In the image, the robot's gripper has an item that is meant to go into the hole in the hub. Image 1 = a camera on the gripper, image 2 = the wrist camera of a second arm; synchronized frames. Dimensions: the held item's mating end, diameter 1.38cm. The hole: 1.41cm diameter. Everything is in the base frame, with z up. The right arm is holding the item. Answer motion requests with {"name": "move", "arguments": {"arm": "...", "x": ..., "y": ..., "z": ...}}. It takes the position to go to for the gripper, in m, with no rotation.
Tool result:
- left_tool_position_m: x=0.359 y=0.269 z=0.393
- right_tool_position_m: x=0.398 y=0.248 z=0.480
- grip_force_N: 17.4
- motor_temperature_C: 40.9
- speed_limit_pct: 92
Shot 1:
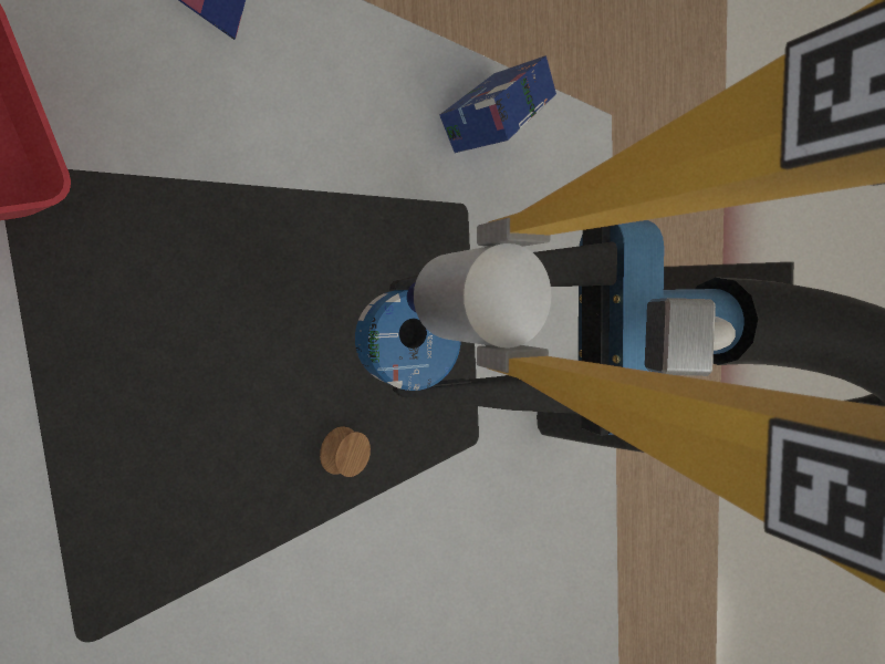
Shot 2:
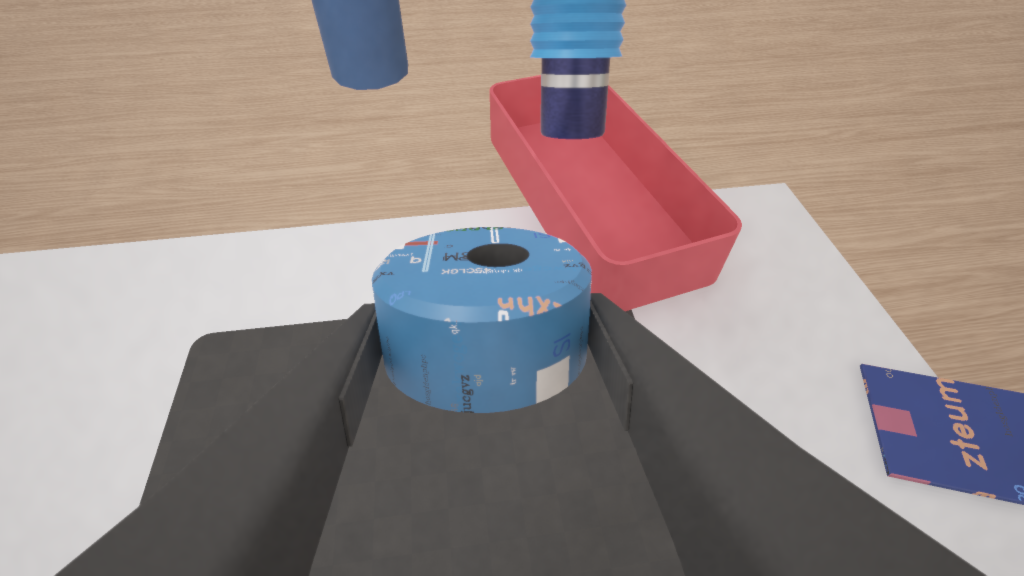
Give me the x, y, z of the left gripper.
x=0.359 y=0.269 z=0.393
